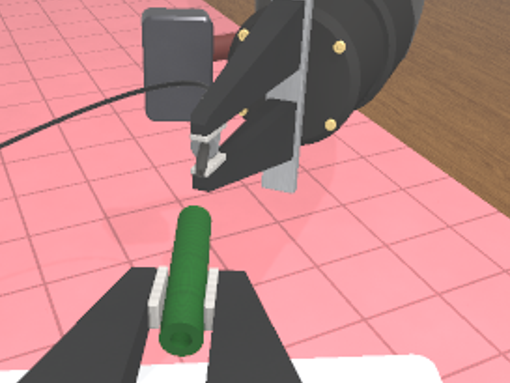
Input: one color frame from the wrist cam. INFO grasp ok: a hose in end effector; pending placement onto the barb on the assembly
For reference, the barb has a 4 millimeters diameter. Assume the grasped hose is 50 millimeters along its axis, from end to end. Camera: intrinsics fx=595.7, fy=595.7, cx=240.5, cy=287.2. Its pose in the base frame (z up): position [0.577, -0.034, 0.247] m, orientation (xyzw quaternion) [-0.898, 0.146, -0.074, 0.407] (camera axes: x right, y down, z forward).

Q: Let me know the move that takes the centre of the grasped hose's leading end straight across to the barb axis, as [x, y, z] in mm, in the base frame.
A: [-1.0, 0.3, -0.4]
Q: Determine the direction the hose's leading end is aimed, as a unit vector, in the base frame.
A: [0.32, 0.94, -0.09]
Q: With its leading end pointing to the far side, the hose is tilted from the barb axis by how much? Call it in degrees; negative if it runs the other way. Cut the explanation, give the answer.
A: 0
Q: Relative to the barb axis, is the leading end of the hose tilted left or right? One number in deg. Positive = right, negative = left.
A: -2
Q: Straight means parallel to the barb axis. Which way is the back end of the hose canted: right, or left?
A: It's canted right.
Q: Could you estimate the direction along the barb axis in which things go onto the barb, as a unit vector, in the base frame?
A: [0.34, 0.93, -0.10]
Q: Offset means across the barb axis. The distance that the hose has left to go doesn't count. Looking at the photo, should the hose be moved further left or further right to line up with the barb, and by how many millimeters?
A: Further left, 1.0 mm
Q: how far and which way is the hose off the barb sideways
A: 1.0 mm right
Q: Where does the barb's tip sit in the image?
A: (199,172)
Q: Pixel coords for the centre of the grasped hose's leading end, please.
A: (194,219)
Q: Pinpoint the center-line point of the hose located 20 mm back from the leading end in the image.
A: (190,260)
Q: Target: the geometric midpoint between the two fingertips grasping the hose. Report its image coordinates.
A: (188,278)
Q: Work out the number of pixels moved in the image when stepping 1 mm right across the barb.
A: 3.2
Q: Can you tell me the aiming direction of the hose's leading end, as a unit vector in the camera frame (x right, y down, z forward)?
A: [-0.01, -0.59, 0.81]
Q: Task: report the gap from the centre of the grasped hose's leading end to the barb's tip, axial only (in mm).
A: 31.3
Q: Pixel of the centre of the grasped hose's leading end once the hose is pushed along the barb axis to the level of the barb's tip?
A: (203,171)
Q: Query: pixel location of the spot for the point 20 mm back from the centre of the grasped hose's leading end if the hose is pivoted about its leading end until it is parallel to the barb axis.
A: (187,259)
